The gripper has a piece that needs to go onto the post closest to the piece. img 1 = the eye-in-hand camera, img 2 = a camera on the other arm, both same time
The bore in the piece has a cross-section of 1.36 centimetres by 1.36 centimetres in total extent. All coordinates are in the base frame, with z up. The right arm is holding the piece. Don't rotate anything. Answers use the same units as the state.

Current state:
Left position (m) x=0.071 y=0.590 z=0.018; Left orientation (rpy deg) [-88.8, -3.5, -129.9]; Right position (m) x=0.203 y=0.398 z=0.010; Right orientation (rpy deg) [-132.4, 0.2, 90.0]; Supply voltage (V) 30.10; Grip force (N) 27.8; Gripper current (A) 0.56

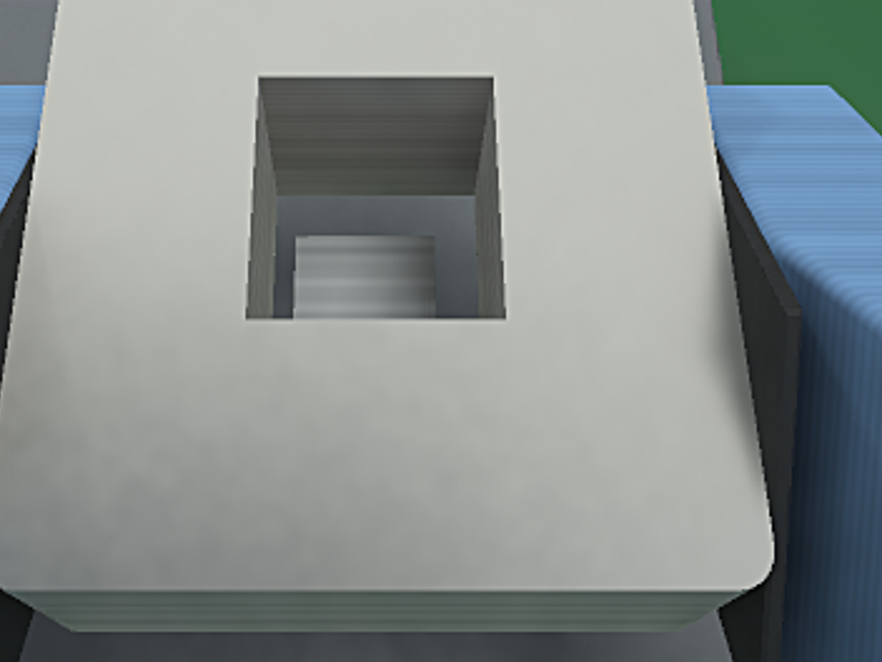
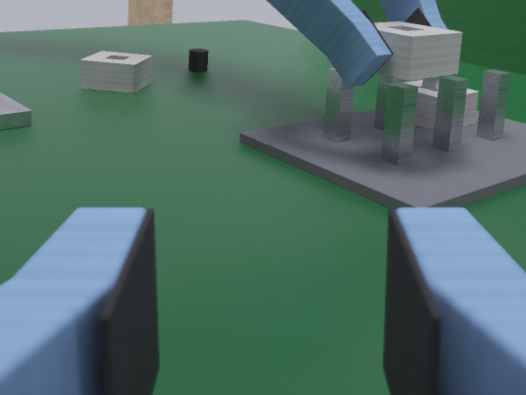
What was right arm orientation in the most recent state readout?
[-132.4, 0.2, 90.0]
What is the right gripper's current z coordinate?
0.010 m
